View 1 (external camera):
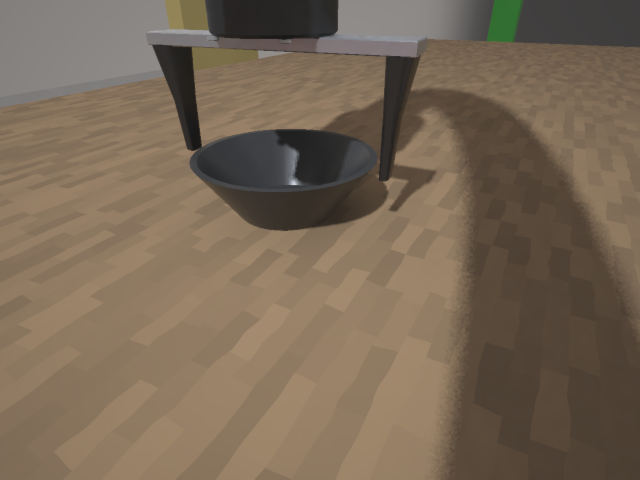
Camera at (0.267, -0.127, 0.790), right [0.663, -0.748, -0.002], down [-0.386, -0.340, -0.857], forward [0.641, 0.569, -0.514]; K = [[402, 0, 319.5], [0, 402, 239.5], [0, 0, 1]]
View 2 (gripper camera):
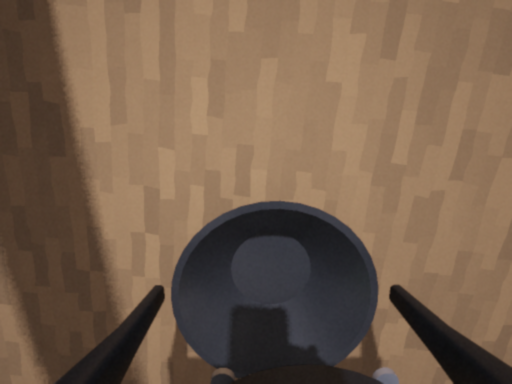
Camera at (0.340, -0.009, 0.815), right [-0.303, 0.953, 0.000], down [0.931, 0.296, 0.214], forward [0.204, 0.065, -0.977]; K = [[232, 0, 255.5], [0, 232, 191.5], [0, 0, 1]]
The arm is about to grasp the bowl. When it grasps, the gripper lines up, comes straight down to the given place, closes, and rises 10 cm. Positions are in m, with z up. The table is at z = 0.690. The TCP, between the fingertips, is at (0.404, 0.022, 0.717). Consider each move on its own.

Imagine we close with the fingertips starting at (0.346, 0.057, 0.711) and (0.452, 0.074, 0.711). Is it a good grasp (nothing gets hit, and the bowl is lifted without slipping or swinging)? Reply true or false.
false

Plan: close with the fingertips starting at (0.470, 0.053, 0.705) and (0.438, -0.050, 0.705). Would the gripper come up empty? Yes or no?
Yes

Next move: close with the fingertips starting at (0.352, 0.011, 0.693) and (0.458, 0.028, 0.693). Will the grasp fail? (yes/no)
no

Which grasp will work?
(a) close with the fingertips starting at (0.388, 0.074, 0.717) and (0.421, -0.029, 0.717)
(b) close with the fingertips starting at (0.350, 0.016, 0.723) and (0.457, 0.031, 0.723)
(a)

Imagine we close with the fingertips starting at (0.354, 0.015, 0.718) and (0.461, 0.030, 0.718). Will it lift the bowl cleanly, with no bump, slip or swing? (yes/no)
yes

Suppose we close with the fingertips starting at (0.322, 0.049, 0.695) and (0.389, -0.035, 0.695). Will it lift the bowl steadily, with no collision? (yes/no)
no

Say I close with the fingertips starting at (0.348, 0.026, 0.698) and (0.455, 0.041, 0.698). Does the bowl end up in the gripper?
Yes

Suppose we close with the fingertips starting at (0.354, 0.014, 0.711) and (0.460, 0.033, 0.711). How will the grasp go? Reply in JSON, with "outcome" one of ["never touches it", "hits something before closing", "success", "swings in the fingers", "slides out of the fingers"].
{"outcome": "success"}

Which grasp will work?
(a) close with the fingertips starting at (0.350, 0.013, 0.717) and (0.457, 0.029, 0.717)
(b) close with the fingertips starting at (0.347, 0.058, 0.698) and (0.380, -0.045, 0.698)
(a)
